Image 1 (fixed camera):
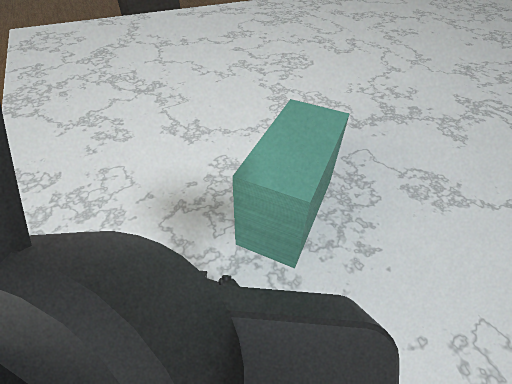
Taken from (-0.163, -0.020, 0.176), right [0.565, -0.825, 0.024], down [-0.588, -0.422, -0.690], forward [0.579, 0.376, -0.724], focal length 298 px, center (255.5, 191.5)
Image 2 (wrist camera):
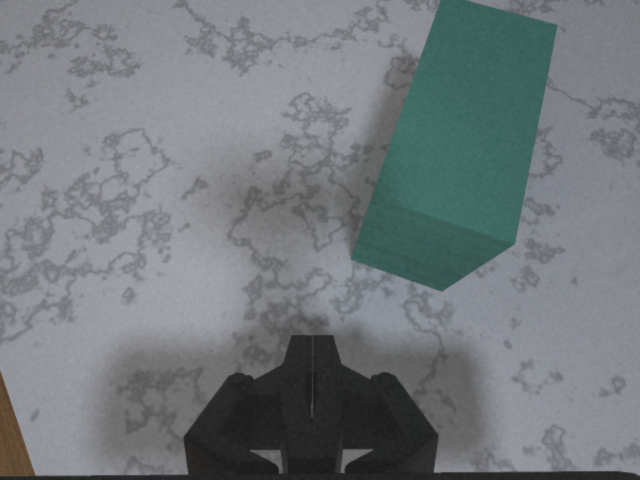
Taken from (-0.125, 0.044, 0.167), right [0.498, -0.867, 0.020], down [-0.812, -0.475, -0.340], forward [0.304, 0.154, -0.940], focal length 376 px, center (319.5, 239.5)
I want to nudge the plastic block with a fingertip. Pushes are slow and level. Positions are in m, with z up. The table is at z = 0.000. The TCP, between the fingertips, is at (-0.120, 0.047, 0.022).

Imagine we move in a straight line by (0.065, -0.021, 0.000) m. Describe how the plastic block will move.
It slides, and turns counterclockwise by about 15° (seen from above).
